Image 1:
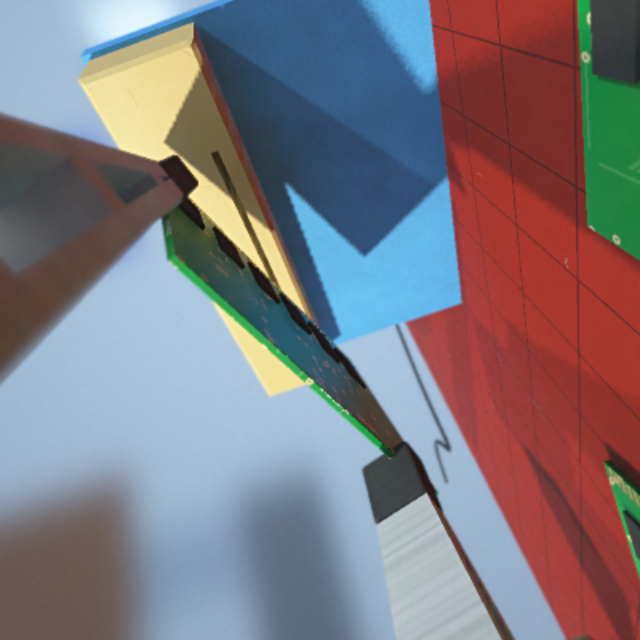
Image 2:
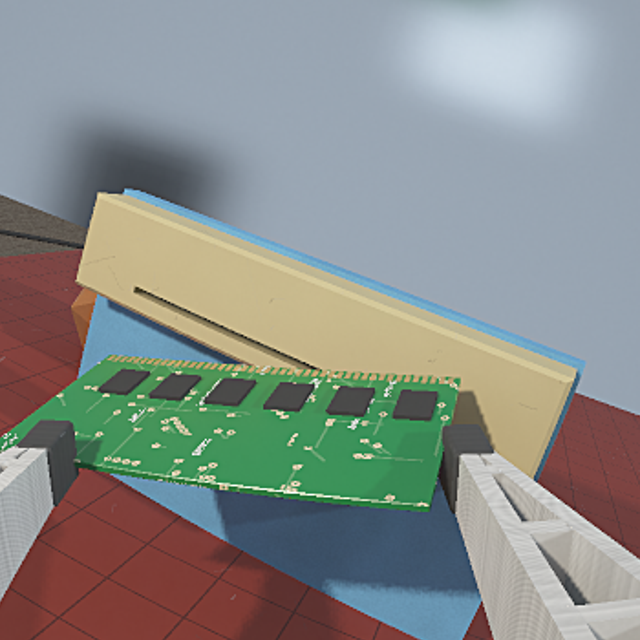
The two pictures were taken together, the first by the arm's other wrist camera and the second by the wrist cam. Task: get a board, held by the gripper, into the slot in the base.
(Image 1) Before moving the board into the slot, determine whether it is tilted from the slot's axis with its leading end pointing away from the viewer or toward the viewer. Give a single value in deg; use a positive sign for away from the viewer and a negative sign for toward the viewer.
13
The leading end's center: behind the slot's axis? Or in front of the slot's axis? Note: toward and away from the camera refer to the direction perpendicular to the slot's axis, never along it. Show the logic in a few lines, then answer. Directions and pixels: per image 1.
Image 1: leading end at (266, 278), slot at (268, 268)
Image 2: leading end at (271, 369), slot at (268, 350)
Let g be the gap along the axis, d the offset away from image 1's camera, and s the offset to the right in image 1
s ≈ -1.0 mm
In image 1 it looks 2.9 mm out along the axis: 0.68 g + 0.73 d = 2.9
In image 2 it looks 4.6 mm across the axis (down is positive): -0.74 d + 0.68 s = 4.6
Solving: g = 11.9 mm, d = -7.1 mm
=> in front
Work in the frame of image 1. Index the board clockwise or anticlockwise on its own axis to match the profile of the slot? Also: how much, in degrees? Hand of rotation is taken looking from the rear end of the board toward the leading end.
17° clockwise
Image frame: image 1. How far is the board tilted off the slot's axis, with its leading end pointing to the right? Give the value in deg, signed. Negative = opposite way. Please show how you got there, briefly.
Leading end at (266, 278)
50 mm back along its center line: (330, 397)
If it were straight, that would be at (297, 444)
The difference has a component of 40.4 px to the right
At about 4.89 px/mm, that's 40.4 / 4.89 = 8.3 mm
Its rear end leans asin(8.3 / 50) = 10° that way, so its leading end points to the left
=> -10
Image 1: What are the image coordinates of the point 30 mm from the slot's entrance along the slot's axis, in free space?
(282, 342)
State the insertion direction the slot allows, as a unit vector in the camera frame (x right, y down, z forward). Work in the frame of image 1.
[-0.16, -0.57, 0.81]
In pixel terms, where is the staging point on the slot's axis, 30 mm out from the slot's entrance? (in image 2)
(209, 367)
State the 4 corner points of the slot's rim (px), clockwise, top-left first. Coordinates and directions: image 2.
(139, 288), (424, 413), (421, 421), (137, 294)
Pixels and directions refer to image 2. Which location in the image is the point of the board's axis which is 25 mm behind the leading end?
(233, 416)
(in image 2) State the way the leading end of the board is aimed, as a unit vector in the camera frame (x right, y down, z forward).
[0.27, -0.29, 0.92]
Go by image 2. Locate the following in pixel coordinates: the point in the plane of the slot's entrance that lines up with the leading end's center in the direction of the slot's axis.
(292, 362)
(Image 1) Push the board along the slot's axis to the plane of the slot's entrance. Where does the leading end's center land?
(261, 252)
